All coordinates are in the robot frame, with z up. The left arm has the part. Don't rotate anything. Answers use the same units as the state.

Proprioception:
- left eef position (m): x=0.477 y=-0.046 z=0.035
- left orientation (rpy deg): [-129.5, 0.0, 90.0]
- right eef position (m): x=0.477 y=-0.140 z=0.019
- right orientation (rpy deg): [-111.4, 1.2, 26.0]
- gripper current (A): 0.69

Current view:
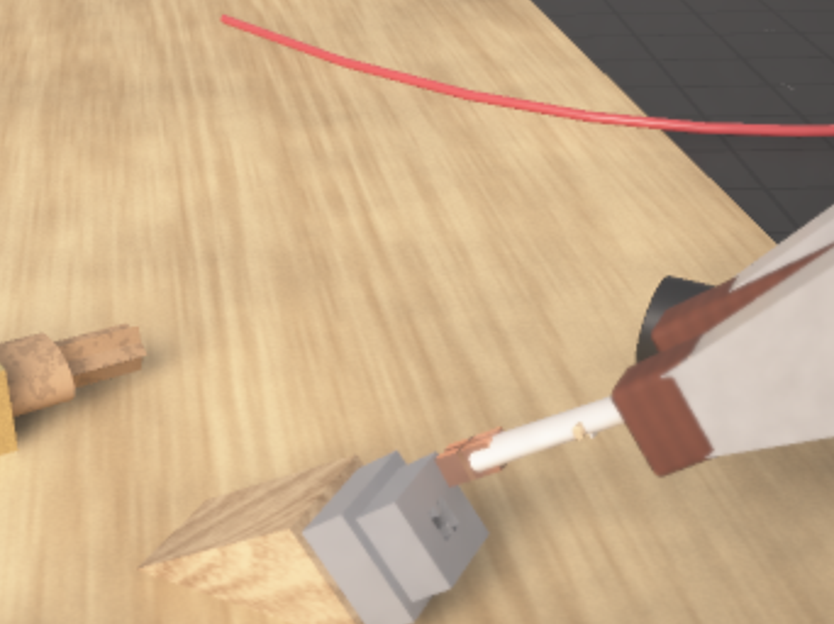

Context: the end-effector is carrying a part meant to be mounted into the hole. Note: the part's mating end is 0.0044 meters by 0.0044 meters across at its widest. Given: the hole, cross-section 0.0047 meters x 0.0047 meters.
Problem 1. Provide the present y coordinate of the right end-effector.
-0.140 m
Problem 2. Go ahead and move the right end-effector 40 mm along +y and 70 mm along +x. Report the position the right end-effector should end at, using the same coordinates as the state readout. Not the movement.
x=0.547 y=-0.100 z=0.019
